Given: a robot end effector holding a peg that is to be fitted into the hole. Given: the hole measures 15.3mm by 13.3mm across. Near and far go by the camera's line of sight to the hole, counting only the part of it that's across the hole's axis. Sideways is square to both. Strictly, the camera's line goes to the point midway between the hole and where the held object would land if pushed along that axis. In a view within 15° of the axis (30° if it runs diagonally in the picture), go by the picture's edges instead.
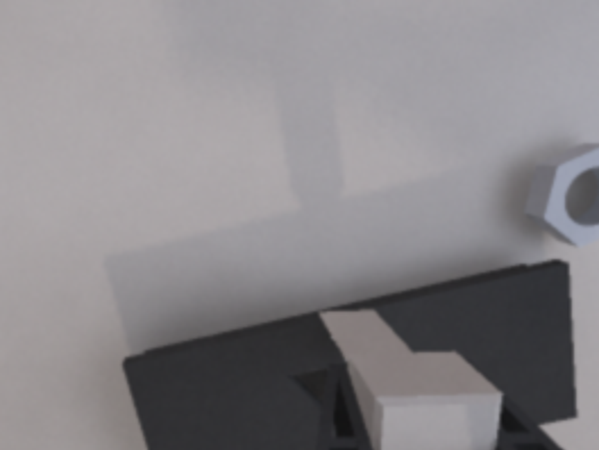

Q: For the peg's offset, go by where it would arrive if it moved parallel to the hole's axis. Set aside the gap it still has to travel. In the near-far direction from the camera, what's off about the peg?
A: It's too near the camera.

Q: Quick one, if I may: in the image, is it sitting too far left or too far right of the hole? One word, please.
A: right

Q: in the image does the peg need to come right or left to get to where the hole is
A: left

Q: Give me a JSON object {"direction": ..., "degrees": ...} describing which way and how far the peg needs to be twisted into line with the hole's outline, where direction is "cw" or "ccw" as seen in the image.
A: {"direction": "ccw", "degrees": 12}

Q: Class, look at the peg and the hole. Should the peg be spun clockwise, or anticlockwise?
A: anticlockwise

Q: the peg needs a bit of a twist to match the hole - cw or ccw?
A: ccw
